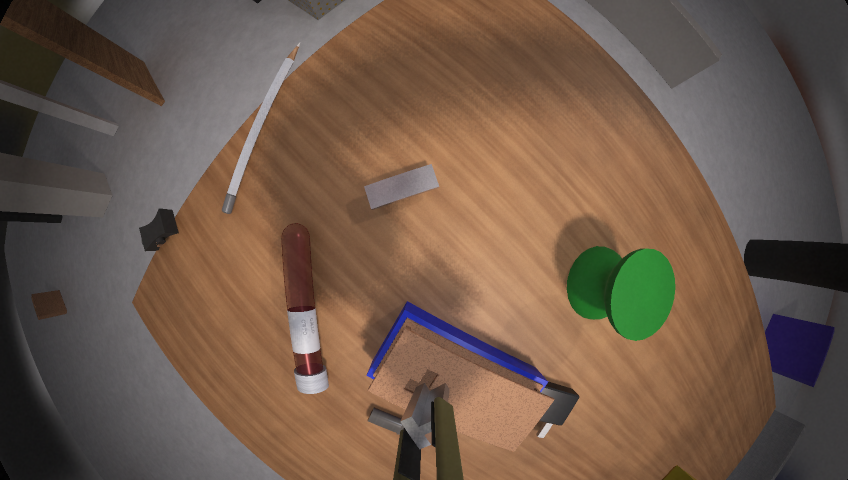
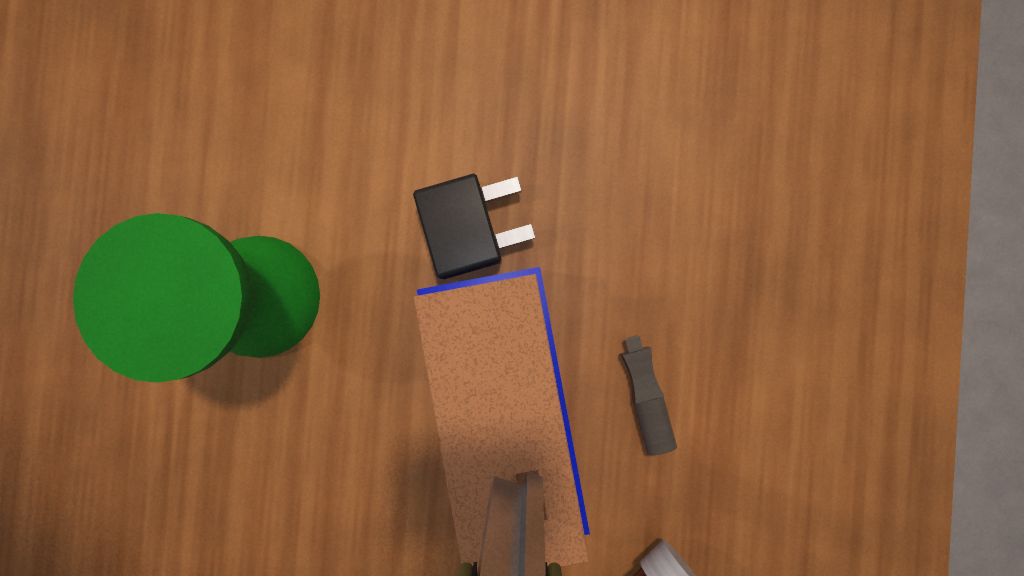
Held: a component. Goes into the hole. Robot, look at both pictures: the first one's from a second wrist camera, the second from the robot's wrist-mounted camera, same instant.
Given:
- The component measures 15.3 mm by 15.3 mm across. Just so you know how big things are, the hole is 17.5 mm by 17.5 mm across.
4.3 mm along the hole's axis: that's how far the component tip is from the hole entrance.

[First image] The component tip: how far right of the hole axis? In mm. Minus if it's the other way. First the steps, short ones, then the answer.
Tip at [435, 392], hole at [425, 384]
Gap along the axis ≈ 4.3 mm
Pushed straight in, it lands at [435, 388]
Its miss has a component of 9.7 px right
Scale that way ≈ 1.81 px/mm
Offset = 9.7 / 1.81 = 5.4 mm
So: +5.4
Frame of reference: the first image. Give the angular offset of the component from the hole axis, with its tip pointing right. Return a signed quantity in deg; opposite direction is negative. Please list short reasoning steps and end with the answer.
Tip at [435, 392]
30 mm back along its center line: [429, 414]
If it were straight, that would be at [437, 423]
The difference has a component of 7.5 px left
At about 2.23 px/mm, that's 7.5 / 2.23 = 3.4 mm
Its rear end leans asin(3.4 / 30) = 7° that way, so its tip points right
So: +7
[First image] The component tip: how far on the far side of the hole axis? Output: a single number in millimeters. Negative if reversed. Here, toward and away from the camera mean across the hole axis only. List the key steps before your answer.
The first image: tip at [435, 392], hole at [425, 384]
The second image: tip at [513, 488], hole at [518, 500]
Let g be the gap along the axis, d the offset away from the first image's camera, and s the offset to the right in the first image
s ≈ 5.3 mm
In the first image it looks 4.5 mm out along the axis: 0.47 g + 0.88 d - 0.03 s = 4.5
In the second image it looks -3.6 mm out along the axis: 0.43 g - 0.61 d - 0.67 s = -3.6
Solving: g = 4.2 mm, d = 3.0 mm
So: +3.0
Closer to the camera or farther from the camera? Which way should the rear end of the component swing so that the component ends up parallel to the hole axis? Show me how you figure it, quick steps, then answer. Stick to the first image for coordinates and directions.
If it were straight, the component would be seen about 29° from end-on
It's seen about 21° from end-on
Its rear end leans 29 - 21 = 8° closer to the camera, so its tip points farther from the camera
So: farther
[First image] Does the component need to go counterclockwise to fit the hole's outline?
Yes
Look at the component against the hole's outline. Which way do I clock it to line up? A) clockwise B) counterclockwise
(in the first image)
B
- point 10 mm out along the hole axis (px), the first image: [425, 393]
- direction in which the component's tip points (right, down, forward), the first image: [0.10, 0.14, 0.98]
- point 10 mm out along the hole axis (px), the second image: [518, 514]
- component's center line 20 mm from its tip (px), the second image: [510, 531]
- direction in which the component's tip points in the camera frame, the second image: [0.04, -0.17, 0.98]
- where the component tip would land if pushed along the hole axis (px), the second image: [514, 483]
